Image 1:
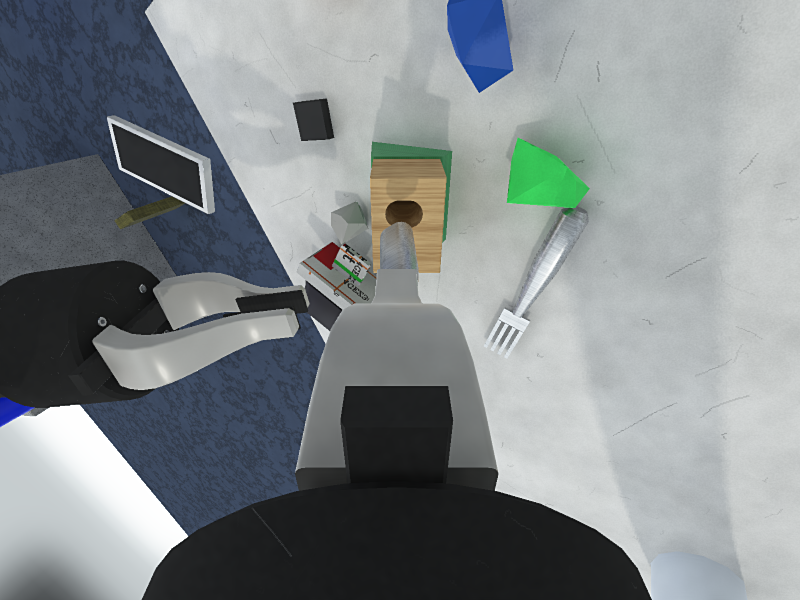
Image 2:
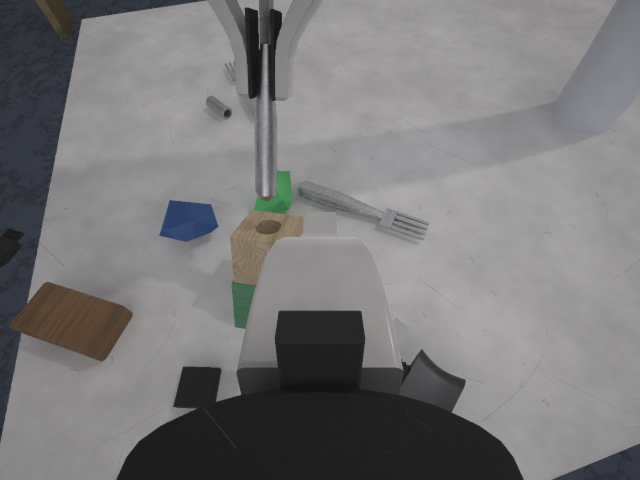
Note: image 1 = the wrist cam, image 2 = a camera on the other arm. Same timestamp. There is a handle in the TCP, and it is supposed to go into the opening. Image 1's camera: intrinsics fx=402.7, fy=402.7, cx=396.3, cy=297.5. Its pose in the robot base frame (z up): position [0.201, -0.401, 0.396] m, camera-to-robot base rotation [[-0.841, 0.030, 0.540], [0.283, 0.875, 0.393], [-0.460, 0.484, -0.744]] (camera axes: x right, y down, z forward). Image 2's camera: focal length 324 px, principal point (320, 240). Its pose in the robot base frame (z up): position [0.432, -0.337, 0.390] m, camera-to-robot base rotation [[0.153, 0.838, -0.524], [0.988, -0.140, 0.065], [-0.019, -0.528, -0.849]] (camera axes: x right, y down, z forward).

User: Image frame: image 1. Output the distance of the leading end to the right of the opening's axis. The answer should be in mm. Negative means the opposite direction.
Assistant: -4.1

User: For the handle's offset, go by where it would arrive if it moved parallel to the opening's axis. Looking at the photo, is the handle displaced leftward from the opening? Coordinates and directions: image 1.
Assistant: Yes

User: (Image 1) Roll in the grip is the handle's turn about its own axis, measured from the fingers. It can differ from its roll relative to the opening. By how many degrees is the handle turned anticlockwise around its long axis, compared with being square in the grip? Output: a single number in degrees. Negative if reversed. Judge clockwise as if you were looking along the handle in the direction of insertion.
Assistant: +31

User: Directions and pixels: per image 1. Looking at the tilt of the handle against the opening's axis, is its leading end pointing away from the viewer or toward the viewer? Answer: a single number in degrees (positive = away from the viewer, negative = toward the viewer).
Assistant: -1

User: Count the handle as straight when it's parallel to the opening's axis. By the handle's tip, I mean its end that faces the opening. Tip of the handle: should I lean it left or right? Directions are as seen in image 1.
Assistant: Right.

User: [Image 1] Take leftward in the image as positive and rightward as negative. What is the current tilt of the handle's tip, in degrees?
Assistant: 2°

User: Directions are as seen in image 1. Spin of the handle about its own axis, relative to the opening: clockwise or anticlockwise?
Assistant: Anticlockwise
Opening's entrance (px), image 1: (404, 214)
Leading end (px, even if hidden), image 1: (396, 231)
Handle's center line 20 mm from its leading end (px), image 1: (397, 251)
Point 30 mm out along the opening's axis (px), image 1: (405, 238)
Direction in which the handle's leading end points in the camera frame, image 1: [-0.03, -0.56, 0.83]
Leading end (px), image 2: (265, 197)
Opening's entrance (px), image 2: (268, 226)
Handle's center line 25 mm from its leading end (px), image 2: (265, 156)
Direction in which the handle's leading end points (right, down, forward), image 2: [-0.08, 0.87, 0.49]
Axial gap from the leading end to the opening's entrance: 22.3 mm
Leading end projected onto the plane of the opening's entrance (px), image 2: (266, 229)
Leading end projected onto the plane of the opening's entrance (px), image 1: (396, 214)
